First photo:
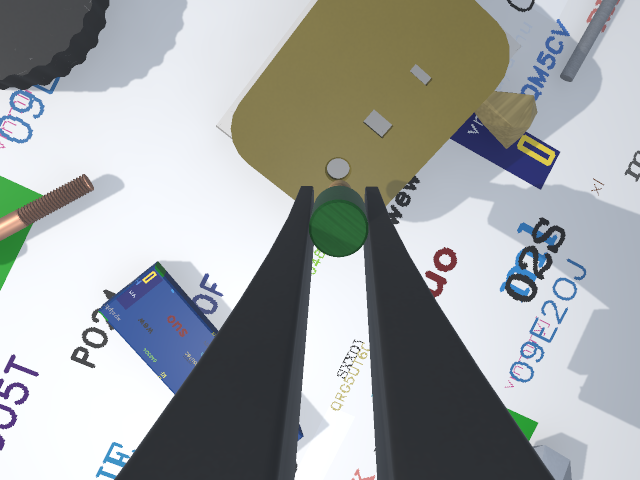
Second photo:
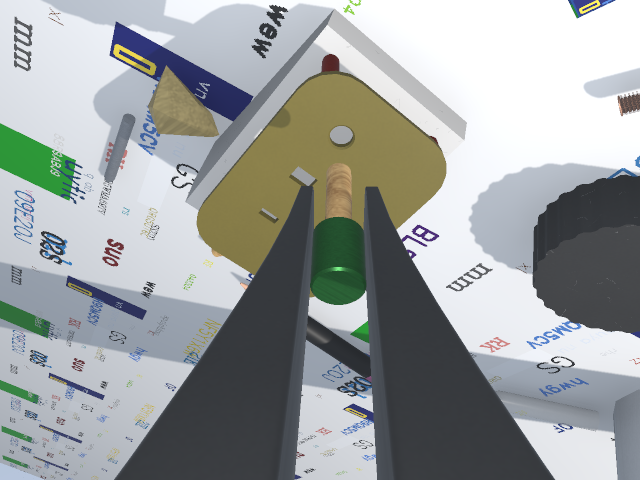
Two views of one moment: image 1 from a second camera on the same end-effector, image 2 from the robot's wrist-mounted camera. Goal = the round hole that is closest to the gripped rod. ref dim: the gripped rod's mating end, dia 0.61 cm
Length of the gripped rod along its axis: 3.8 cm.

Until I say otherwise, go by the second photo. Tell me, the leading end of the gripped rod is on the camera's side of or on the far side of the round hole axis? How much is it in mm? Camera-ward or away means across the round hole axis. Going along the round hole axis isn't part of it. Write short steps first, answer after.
The second photo: leading end at [338, 171], round hole at [341, 137]
The first photo: leading end at [339, 191], round hole at [338, 169]
Let g be the gap along the axis, d the offset away from the second photo's camera, and s the offset to the right in the second photo
s ≈ -0.6 mm
In the second photo it looks 8.2 mm out along the axis: 0.43 g + 0.9 d = 8.2
In the first photo it looks 5.4 mm out along the axis: 0.28 g - 0.96 d + 0.02 s = 5.4
Solving: g = 19.2 mm, d = 0.0 mm
So: 0.0 mm

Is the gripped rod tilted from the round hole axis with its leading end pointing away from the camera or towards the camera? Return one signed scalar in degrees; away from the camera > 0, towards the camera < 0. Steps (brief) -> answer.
If it were straight, the gripped rod would be seen about 29° from end-on
It's seen about 37° from end-on
Its tail end leans 37 - 29 = 8° away from the camera, so its leading end points towards the camera
So: -8
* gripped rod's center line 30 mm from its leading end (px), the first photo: [338, 218]
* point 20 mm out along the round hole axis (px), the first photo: [337, 192]
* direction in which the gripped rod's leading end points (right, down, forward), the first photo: [0.05, -0.25, 0.97]
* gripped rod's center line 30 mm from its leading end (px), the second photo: [338, 257]
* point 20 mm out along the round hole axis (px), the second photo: [341, 173]
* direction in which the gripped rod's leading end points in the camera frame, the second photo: [0.03, -0.68, 0.73]
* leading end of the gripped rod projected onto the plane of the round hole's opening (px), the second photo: [339, 137]
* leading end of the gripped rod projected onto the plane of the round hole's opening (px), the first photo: [340, 170]

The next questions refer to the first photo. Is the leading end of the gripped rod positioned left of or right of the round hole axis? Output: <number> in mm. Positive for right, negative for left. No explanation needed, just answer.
+0.6
